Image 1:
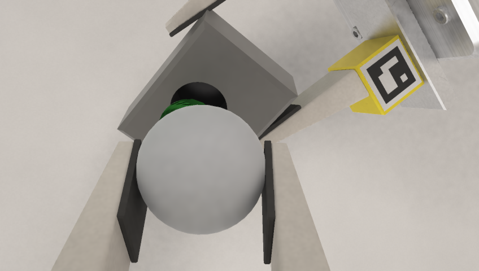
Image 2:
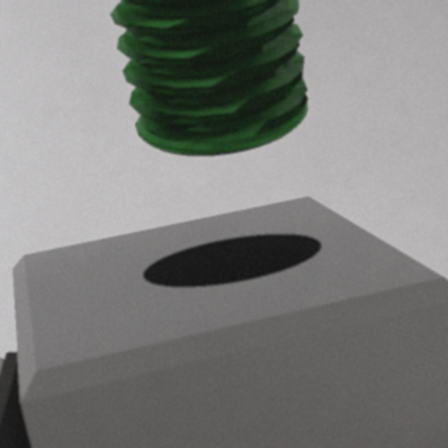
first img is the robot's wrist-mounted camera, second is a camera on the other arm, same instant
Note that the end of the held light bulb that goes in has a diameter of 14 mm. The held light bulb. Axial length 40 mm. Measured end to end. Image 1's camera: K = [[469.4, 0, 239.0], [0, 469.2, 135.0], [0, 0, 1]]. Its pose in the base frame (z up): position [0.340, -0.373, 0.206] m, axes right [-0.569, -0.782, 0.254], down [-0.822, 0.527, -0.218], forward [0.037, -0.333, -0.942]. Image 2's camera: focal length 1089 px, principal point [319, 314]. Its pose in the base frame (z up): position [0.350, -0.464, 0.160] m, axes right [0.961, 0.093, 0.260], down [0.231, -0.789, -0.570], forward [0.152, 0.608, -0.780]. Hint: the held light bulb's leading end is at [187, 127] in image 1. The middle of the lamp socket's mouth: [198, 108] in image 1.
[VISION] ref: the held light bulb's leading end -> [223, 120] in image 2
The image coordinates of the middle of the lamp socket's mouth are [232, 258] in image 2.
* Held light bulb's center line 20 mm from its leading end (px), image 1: [196, 153]
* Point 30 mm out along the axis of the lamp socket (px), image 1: [186, 170]
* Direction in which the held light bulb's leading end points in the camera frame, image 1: [-0.19, -0.27, 0.94]
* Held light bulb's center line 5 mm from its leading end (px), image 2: [213, 59]
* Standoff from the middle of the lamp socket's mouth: 11 mm
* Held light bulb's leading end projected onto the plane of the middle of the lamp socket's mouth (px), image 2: [246, 252]
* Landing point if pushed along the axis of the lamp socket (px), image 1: [191, 108]
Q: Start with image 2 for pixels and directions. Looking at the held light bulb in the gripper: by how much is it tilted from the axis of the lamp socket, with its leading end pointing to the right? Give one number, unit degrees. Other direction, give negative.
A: -1
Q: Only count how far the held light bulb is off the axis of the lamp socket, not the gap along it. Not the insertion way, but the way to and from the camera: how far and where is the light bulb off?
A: 1 mm too far from the camera
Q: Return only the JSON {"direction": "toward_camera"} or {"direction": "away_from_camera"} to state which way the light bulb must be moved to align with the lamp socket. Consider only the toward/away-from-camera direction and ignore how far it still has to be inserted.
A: {"direction": "toward_camera"}
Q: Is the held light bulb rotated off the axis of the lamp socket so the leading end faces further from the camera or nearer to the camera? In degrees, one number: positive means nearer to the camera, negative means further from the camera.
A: -16
